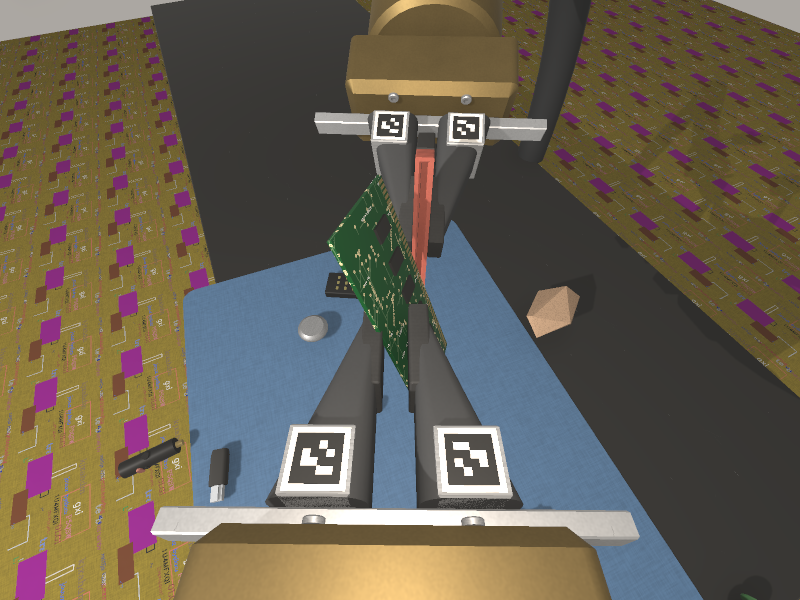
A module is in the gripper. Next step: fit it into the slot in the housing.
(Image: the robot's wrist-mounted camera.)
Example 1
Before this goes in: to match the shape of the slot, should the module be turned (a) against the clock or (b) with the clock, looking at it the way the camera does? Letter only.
b
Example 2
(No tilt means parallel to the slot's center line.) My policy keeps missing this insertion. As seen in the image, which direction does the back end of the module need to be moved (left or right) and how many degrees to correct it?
Right, 11 degrees
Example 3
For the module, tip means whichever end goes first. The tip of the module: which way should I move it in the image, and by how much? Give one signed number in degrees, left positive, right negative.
11°
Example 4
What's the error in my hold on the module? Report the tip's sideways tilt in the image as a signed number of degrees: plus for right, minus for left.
11°
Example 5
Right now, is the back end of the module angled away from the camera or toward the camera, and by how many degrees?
Toward the camera, 2 degrees
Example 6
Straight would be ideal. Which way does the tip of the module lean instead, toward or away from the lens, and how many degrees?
Away from the lens, 2°
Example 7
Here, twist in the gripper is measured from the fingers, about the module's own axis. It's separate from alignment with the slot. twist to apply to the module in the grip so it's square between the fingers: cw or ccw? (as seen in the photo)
cw
